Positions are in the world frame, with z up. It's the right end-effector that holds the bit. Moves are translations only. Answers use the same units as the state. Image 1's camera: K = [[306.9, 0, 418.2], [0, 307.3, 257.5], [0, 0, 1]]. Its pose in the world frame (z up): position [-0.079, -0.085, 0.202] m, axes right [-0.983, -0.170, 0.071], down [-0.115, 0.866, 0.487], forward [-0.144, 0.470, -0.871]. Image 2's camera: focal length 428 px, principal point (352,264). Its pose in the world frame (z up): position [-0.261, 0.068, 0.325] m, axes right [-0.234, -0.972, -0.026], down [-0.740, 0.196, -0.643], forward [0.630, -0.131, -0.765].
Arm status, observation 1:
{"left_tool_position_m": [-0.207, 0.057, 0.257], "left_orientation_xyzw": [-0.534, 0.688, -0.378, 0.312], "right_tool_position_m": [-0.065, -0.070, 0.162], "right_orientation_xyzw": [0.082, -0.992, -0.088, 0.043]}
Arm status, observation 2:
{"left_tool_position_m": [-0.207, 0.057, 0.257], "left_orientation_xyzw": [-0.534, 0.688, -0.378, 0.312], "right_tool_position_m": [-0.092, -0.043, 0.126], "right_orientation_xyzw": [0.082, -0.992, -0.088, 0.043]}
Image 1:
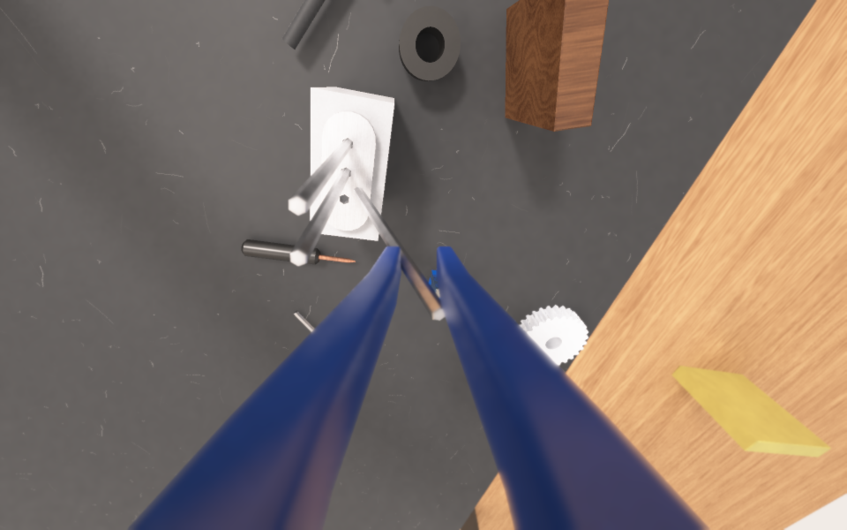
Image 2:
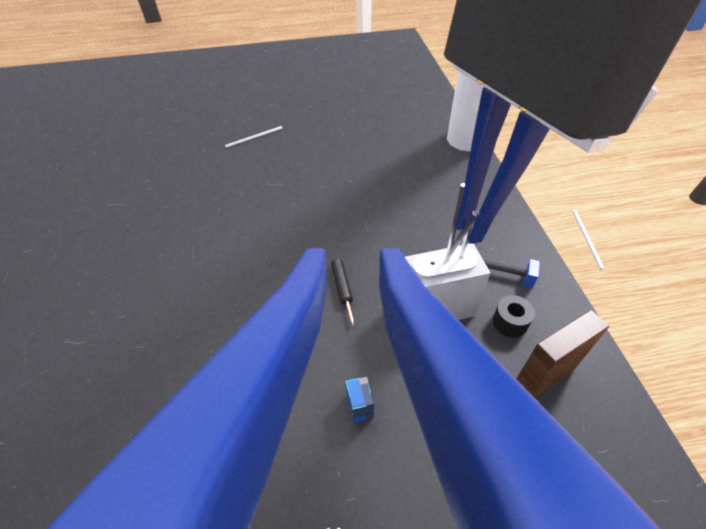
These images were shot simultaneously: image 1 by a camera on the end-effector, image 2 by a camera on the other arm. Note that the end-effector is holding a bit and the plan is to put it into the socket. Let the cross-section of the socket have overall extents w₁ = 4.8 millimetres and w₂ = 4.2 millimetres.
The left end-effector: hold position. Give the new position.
[-0.207, 0.057, 0.257]
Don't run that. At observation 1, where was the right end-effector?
[-0.065, -0.070, 0.162]
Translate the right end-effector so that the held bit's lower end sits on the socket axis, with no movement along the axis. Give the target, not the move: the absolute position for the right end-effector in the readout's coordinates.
[-0.086, -0.036, 0.126]
